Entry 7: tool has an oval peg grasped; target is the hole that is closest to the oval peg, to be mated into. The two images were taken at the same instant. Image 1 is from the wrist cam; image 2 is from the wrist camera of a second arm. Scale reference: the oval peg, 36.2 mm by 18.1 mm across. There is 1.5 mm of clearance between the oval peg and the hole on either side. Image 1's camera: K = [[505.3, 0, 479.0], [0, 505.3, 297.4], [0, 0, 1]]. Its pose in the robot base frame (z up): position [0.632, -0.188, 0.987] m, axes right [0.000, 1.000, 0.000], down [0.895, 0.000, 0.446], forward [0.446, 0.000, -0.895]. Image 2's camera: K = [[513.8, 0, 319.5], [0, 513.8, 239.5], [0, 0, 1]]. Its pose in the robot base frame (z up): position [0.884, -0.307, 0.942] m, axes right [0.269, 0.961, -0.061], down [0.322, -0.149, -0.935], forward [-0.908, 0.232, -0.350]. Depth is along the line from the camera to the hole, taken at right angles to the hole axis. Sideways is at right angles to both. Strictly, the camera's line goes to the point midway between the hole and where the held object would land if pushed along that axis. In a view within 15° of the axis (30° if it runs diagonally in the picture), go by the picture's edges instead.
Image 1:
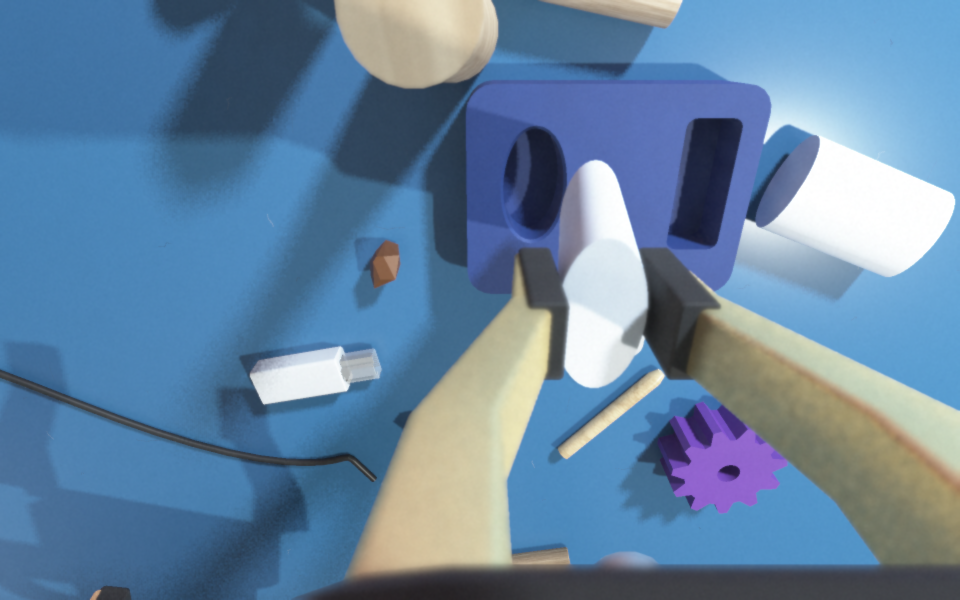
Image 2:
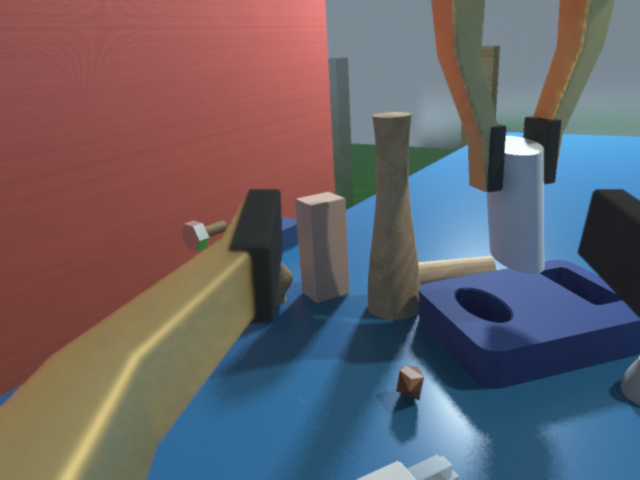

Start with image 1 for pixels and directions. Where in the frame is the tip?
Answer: [589, 219]
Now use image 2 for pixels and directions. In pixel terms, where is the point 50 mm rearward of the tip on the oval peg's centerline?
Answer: [512, 163]
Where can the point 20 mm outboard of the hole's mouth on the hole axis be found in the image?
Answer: [484, 268]
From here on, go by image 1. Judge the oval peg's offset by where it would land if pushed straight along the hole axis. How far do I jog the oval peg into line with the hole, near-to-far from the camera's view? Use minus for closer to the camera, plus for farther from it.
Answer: -10.7 mm
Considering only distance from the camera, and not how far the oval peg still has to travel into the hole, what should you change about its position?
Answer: Move it closer to the camera
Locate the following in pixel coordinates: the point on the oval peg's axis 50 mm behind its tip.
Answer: [598, 298]
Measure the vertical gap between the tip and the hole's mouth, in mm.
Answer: 24.7 mm
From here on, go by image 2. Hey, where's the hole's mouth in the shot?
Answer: [482, 303]
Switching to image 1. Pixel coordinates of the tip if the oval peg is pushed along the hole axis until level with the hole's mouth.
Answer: [576, 198]
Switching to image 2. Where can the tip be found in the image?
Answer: [515, 257]
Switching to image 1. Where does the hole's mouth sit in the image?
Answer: [533, 187]
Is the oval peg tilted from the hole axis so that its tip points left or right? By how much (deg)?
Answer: Right, 9 deg
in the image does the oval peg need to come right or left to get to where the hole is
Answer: left
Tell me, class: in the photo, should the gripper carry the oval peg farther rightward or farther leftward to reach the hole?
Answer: It should carry it farther leftward.
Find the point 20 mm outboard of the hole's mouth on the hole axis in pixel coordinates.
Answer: [539, 203]
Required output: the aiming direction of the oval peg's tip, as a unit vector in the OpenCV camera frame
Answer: [0.15, -0.48, 0.86]
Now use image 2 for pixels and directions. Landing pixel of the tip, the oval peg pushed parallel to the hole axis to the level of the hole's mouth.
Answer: [512, 301]
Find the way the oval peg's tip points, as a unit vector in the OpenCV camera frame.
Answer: [0.19, 0.88, 0.42]
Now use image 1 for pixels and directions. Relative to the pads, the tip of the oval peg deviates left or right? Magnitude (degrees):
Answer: Right, 9 deg
